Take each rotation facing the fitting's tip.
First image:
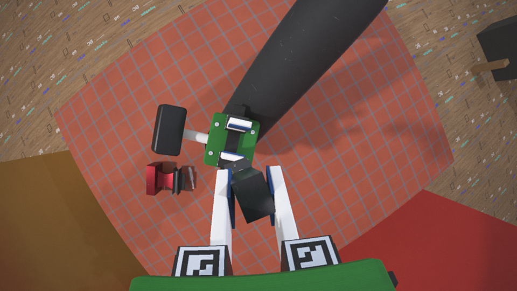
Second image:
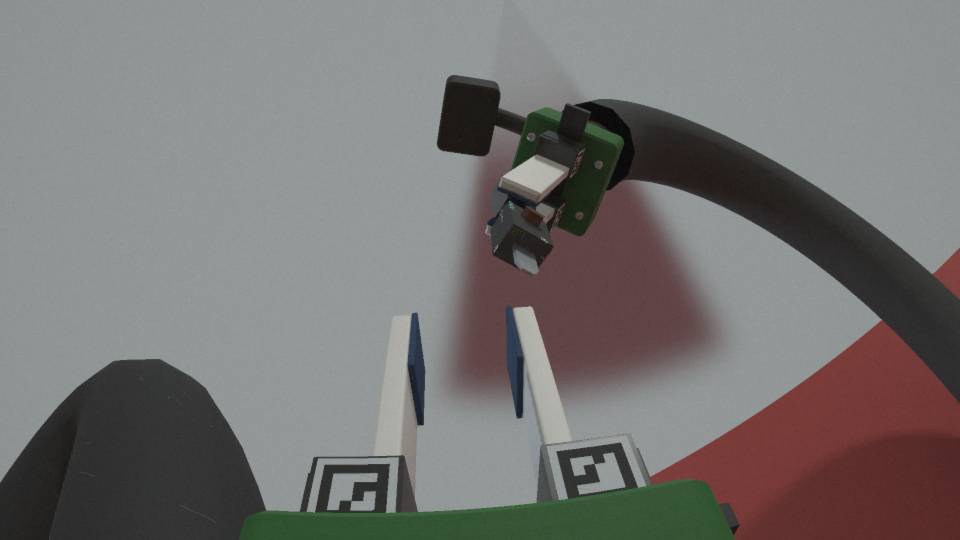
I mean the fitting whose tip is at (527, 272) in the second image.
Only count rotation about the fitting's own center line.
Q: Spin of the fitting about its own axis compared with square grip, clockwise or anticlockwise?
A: Clockwise
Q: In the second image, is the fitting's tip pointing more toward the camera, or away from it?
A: Toward
